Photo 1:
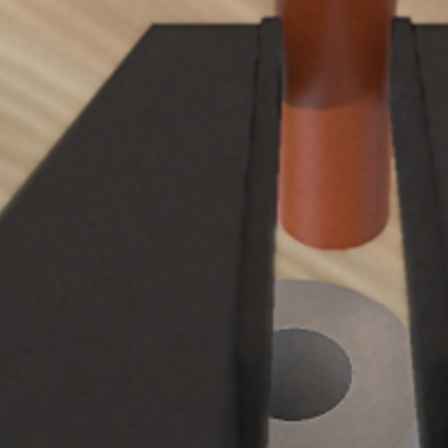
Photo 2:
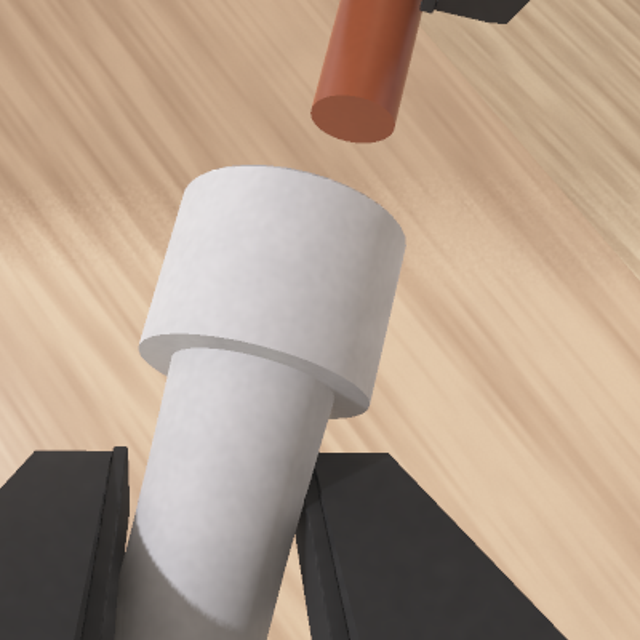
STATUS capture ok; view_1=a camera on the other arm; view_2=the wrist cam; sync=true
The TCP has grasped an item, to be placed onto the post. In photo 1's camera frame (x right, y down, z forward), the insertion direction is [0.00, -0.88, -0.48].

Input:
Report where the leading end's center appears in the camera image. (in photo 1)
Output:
[293, 372]
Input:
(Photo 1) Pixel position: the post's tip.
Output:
[333, 210]
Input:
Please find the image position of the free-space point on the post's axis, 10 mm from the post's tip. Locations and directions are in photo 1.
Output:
[332, 316]
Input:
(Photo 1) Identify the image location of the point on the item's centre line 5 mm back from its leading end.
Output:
[293, 421]
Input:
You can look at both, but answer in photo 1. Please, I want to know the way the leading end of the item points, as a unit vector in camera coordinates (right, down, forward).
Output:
[0.00, -0.88, -0.47]
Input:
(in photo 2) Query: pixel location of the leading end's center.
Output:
[293, 223]
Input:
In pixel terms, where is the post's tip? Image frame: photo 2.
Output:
[352, 120]
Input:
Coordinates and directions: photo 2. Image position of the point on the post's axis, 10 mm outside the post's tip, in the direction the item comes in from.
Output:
[327, 218]
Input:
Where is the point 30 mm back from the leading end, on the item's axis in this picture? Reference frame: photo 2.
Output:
[202, 568]
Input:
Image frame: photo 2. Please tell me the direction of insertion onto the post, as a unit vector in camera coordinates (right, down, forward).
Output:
[0.26, -0.94, 0.23]
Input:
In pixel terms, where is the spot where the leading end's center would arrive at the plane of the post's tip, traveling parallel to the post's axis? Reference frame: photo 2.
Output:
[326, 95]
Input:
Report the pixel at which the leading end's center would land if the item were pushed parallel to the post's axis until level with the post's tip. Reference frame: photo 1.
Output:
[291, 240]
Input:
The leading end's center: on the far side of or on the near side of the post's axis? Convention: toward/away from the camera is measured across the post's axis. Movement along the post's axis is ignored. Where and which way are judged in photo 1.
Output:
Near side
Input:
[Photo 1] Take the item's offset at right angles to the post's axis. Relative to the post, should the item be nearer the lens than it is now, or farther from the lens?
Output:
Farther
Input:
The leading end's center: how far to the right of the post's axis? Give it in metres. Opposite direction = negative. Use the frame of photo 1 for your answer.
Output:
-0.003
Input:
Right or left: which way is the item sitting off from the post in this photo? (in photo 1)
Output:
left
